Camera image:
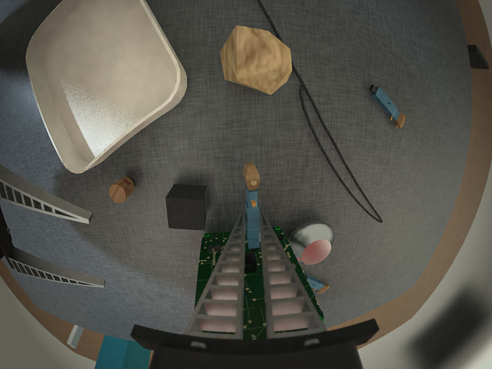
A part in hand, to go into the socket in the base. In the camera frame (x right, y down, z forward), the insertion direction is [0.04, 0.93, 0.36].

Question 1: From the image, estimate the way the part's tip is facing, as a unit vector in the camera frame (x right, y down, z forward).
[0.04, 0.93, 0.36]
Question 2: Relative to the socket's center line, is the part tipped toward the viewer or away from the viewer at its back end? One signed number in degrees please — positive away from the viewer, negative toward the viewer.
0
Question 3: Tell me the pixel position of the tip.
[253, 249]
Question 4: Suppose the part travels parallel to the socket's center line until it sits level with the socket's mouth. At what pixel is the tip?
[253, 256]
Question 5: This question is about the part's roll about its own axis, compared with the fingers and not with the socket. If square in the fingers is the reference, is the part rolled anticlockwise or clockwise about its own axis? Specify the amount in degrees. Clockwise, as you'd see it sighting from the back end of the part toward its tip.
Can't tell exactly from this view: somewhere between 21 degrees clockwise and 12 degrees anticlockwise. A closer look or another angle would help.
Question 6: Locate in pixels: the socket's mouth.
[247, 259]
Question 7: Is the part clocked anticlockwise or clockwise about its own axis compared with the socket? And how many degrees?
Unclear from this view: probably between 5 degrees clockwise and 27 degrees anticlockwise. A closer look or another angle would help.
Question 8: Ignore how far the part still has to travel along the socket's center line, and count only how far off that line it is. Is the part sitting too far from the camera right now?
Yes
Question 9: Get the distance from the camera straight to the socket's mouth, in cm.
15.3 cm
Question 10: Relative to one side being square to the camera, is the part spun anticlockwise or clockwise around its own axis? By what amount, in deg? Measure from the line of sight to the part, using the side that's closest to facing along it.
Can't tell exactly from this view: somewhere between 14 degrees clockwise and 19 degrees anticlockwise. I'd look again from closer, or from another side.
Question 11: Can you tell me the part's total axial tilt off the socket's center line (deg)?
0 degrees
